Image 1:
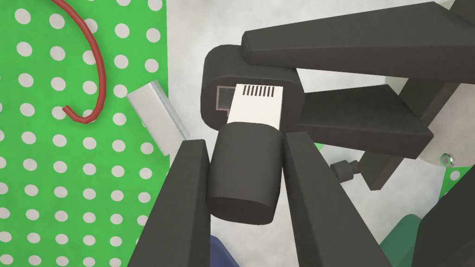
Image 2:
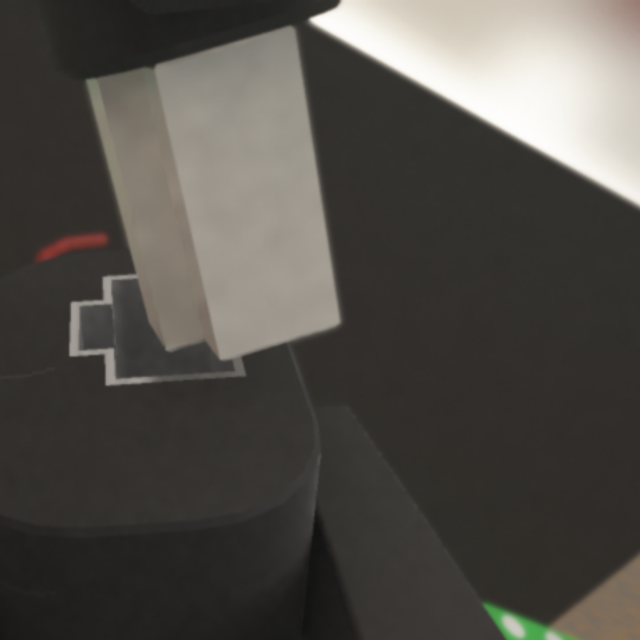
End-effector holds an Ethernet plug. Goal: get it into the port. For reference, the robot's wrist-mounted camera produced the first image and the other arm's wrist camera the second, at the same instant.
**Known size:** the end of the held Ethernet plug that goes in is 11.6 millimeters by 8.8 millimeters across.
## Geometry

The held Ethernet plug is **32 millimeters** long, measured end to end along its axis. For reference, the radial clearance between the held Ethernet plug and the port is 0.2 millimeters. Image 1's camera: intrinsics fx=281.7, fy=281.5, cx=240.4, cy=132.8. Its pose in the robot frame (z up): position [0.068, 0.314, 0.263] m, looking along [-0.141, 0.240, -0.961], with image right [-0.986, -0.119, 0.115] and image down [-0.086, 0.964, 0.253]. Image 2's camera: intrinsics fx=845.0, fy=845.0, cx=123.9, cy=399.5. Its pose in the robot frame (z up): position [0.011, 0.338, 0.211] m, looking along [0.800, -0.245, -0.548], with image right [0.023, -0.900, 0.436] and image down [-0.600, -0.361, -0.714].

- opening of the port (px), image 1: [240, 99]
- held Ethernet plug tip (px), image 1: [259, 94]
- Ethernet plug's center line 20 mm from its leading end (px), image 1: [248, 159]
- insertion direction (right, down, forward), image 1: [-0.04, -0.69, 0.72]
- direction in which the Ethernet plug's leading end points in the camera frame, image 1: [0.16, -0.79, 0.59]
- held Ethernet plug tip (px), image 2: [248, 311]
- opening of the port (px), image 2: [167, 322]
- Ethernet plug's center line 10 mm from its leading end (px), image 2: [213, 140]
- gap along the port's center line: 3.1 mm
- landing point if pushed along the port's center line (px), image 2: [246, 356]
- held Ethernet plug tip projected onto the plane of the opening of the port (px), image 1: [258, 87]
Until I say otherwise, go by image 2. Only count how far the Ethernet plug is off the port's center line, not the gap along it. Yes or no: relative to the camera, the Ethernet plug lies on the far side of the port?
No
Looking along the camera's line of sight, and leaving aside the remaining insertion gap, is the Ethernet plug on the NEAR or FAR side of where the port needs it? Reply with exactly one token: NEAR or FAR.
NEAR
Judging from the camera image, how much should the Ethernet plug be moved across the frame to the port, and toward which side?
4.9 mm toward the left
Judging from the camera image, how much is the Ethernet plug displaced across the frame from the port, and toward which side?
4.9 mm toward the right
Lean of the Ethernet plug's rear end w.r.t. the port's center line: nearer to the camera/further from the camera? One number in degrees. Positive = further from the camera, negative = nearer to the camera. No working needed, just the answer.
10
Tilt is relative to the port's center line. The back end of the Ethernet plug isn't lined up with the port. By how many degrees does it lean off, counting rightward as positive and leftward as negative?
-12°
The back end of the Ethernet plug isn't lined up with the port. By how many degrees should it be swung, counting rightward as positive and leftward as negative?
+12°
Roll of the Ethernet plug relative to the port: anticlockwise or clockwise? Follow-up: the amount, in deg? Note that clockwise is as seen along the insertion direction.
9° anticlockwise
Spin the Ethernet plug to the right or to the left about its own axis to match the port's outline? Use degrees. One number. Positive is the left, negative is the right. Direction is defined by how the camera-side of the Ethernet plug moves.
9
